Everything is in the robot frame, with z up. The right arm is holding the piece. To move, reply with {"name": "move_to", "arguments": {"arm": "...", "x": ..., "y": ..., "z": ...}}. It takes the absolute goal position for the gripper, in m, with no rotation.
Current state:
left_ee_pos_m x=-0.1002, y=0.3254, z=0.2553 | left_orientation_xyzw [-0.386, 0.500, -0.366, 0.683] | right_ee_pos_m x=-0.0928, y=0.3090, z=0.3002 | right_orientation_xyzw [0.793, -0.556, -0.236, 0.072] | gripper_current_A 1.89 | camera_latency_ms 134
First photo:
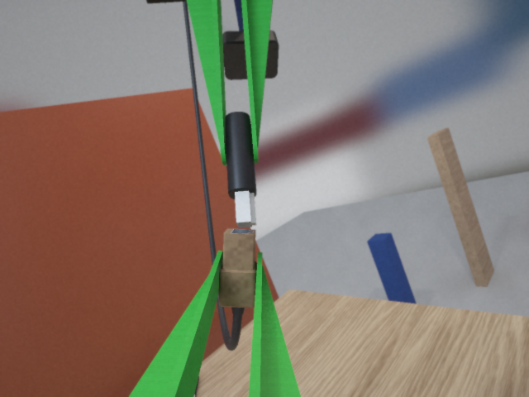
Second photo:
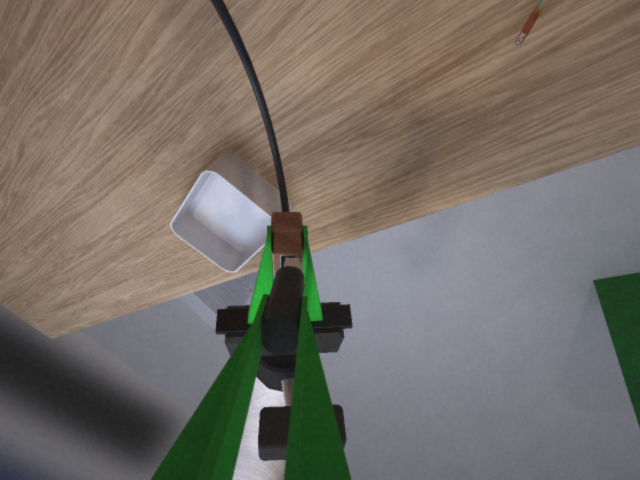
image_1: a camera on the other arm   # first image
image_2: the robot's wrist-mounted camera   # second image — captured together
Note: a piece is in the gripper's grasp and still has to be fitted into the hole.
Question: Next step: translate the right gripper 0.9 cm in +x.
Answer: {"name": "move_to", "arguments": {"arm": "right", "x": -0.0838, "y": 0.3090, "z": 0.3002}}
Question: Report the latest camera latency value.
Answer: 134 ms
